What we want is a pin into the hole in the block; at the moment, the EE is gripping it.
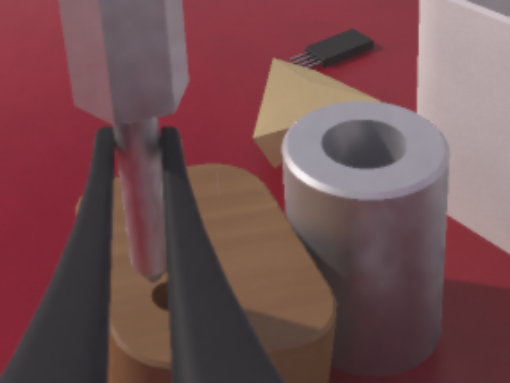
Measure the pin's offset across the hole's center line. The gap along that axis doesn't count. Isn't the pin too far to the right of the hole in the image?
No
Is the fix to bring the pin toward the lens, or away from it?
Away from the lens, 1 mm.
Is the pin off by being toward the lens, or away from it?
Toward the lens, 1 mm.
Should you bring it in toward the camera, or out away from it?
Out away from it
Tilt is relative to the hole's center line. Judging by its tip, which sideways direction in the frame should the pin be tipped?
Left
